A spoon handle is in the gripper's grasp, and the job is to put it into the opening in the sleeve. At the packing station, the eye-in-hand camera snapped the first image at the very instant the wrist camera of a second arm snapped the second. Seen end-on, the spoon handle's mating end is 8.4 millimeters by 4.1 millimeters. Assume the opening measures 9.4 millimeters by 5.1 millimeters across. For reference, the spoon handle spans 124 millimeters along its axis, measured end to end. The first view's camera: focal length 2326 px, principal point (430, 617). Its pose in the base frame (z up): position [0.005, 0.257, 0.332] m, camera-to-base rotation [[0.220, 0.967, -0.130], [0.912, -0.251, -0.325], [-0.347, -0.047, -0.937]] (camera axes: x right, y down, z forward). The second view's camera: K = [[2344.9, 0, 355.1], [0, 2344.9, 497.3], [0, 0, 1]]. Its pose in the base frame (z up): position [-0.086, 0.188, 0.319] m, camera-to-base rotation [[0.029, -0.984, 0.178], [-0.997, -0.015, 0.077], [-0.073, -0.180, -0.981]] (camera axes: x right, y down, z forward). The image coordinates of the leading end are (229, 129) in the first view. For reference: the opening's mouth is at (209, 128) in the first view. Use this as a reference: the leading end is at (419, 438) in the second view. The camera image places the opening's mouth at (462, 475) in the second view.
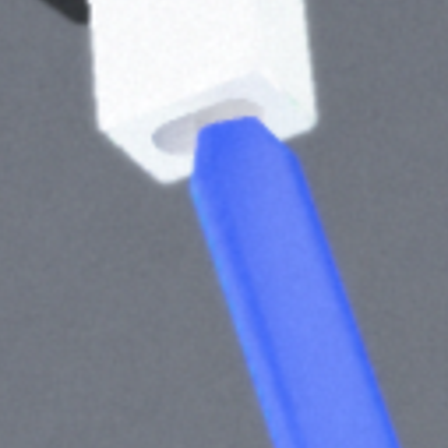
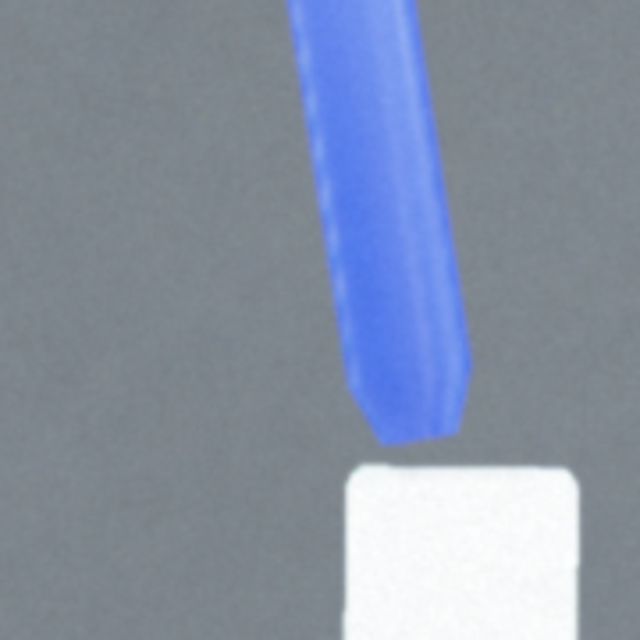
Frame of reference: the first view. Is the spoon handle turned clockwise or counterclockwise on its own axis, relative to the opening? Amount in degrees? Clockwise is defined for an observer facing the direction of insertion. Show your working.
Across its leading end, its midline runs from (196, 136) to (261, 122)
Matched to the opening, that would run from (201, 145) to (257, 113)
So it's rolled about 31° clockwise
Answer: clockwise, 31°

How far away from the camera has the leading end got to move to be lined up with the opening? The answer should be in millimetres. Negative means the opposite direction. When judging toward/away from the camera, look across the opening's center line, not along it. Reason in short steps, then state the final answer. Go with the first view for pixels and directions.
The first view: leading end at (229, 129), opening at (209, 128)
The second view: leading end at (419, 438), opening at (462, 475)
Let g be the gap along the axis, d the offset away from the first view's camera, and s the offset to the right in the first view
s ≈ 1.5 mm
In the first view it looks 0.2 mm out along the axis: 0.82 g + 0.57 d = 0.2
In the second view it looks 2.3 mm out along the axis: 1.0 g + 0.08 d + 0.04 s = 2.3
Solving: g = 2.5 mm, d = -3.2 mm
Answer: 3.2

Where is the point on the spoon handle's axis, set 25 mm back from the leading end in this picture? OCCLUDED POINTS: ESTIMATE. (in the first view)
(326, 414)

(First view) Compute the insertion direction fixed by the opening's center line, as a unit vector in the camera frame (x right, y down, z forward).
[-0.12, -0.92, 0.38]

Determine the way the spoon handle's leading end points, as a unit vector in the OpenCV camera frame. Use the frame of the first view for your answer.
[-0.31, -0.89, 0.34]

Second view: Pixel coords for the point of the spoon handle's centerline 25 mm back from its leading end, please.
(357, 46)

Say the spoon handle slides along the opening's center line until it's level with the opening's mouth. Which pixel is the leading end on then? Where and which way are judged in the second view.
(418, 477)

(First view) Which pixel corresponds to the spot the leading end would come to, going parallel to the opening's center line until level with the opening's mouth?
(226, 102)

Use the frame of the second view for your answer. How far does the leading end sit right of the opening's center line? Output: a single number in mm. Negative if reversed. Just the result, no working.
-2.8
